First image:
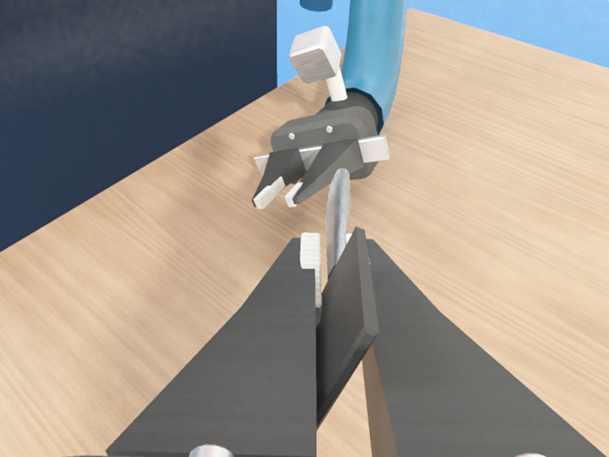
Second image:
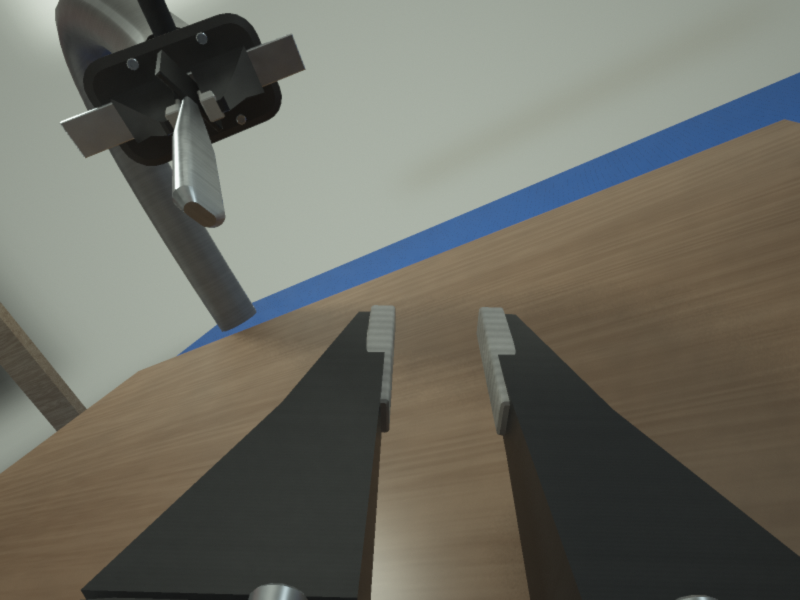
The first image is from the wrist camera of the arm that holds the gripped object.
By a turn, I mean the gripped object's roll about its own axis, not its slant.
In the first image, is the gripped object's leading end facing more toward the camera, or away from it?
away

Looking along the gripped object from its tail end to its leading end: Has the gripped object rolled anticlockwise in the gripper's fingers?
no
